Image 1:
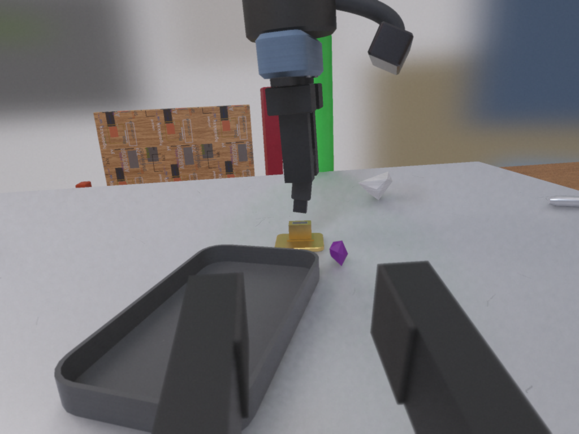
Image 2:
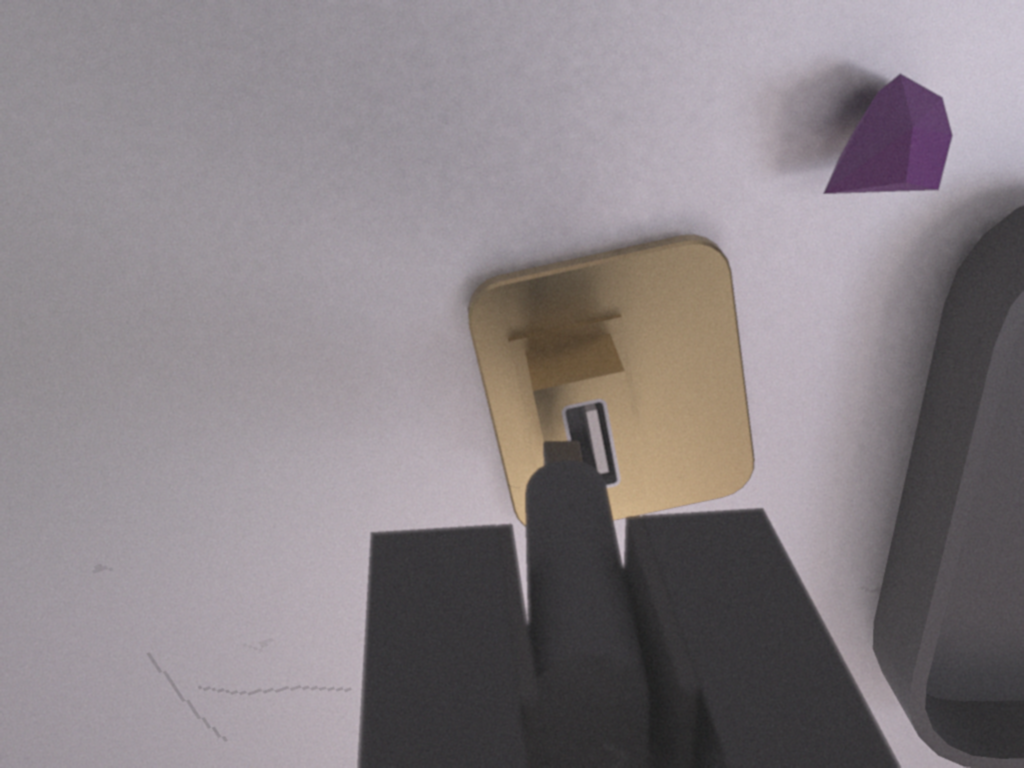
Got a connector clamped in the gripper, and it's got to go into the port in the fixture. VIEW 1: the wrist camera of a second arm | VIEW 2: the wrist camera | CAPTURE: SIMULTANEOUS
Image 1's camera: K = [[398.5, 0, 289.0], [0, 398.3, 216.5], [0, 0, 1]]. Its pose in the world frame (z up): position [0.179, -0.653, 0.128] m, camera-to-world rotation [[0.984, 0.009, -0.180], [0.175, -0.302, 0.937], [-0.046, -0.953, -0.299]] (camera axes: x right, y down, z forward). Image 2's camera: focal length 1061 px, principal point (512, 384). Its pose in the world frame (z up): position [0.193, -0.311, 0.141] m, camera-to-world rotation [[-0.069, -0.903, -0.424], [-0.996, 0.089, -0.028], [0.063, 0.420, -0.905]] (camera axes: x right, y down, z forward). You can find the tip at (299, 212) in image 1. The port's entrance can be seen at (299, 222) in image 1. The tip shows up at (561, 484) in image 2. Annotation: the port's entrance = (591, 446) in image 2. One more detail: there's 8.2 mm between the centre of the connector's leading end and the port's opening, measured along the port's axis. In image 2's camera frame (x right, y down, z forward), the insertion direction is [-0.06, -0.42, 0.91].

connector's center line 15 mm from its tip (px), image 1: (301, 195)
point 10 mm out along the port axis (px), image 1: (299, 211)
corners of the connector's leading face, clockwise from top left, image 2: (542, 440), (579, 439), (579, 526), (544, 527)
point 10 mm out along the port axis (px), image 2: (602, 484)
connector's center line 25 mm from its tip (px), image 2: (572, 584)
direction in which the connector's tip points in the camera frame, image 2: [0.00, -0.33, 0.94]
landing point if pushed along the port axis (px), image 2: (554, 453)
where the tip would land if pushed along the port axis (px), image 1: (300, 221)
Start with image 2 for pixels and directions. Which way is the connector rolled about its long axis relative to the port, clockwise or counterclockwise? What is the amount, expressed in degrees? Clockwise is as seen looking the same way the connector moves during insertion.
10.6° clockwise
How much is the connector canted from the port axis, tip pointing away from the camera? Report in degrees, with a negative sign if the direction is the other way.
6.4
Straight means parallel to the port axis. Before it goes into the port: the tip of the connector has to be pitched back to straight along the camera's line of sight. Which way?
Toward the lens
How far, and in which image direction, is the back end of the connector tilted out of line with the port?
2.1° to the left
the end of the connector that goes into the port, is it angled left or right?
right
